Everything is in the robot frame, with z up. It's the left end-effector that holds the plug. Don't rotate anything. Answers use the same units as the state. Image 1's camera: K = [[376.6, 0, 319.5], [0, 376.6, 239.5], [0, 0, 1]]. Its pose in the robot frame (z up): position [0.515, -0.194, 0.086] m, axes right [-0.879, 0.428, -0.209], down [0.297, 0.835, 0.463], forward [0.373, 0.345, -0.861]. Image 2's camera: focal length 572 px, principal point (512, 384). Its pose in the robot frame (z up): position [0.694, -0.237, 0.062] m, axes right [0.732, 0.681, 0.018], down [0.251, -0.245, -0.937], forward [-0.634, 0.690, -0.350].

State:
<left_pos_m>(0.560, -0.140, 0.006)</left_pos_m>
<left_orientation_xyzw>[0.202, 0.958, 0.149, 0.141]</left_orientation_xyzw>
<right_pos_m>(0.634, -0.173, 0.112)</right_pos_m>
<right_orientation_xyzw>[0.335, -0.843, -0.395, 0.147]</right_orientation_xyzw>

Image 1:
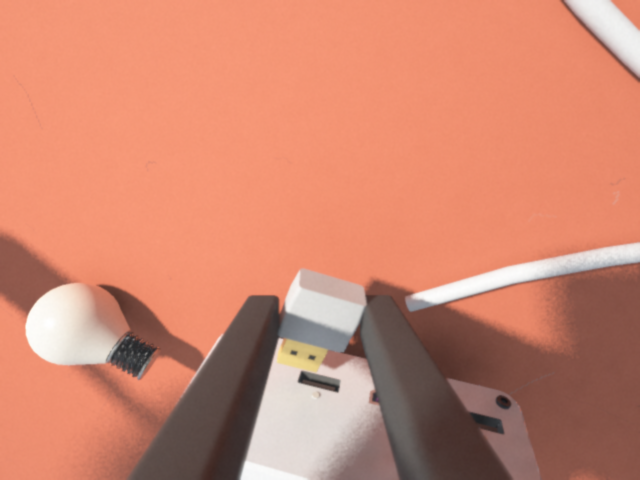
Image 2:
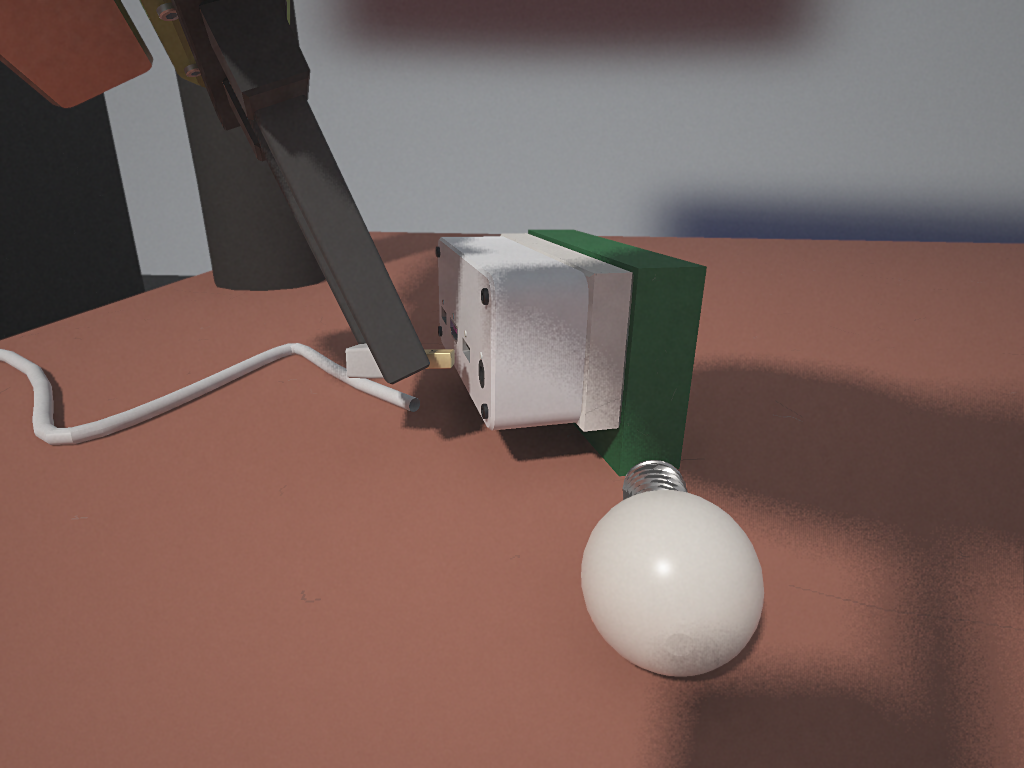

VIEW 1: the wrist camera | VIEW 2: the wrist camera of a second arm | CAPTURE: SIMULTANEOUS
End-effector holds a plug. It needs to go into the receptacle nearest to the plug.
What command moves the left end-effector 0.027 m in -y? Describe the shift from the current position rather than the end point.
(0.000, -0.027, 0.000)

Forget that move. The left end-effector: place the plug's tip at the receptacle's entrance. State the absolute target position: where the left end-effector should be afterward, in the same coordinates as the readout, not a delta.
(0.557, -0.132, 0.006)

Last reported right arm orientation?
[0.335, -0.843, -0.395, 0.147]
